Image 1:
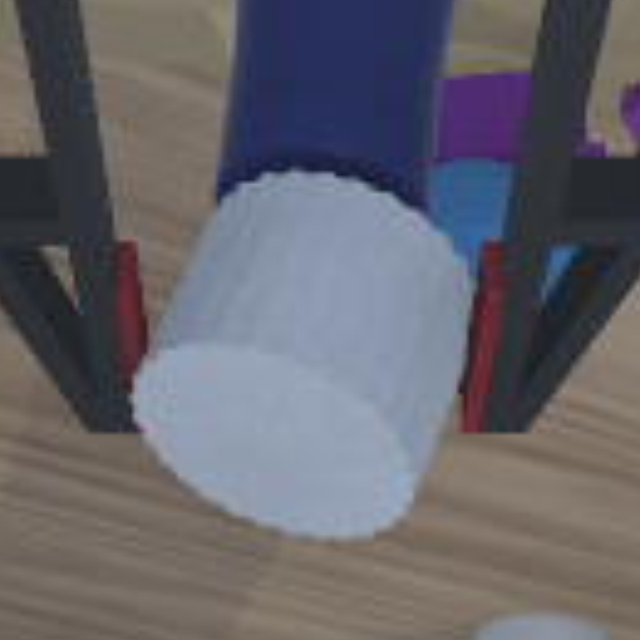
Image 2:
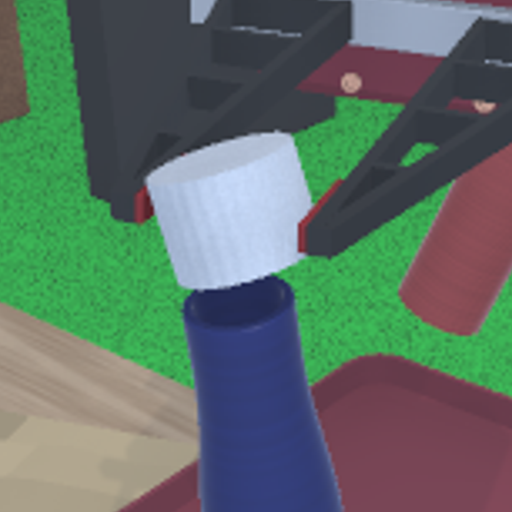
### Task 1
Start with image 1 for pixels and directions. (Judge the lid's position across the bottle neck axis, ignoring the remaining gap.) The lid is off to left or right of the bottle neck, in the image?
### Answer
Right

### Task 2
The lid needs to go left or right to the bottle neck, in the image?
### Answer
Left

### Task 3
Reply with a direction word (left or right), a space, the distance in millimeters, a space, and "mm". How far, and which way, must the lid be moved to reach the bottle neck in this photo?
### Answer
left 2.7 mm

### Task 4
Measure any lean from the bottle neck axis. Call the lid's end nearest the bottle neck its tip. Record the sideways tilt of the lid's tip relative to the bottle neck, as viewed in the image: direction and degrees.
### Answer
Right, 14°

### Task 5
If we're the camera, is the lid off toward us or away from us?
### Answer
toward us

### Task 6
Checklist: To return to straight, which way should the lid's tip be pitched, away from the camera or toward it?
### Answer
The tip should be pitched 9° toward the camera.
